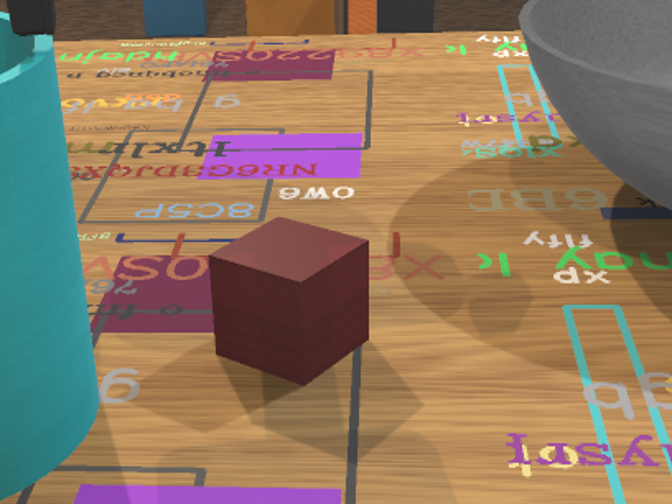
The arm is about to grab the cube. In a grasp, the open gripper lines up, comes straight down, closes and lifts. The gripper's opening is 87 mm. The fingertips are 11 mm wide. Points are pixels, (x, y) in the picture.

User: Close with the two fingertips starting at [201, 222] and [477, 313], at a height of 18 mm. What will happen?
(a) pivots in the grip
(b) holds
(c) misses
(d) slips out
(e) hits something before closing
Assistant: b
